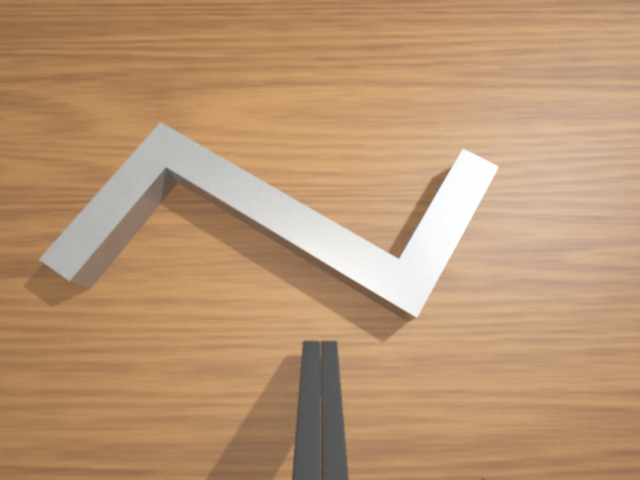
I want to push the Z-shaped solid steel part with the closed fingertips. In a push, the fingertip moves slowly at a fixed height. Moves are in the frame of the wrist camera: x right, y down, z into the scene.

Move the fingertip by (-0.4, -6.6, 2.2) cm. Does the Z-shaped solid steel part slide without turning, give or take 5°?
No.
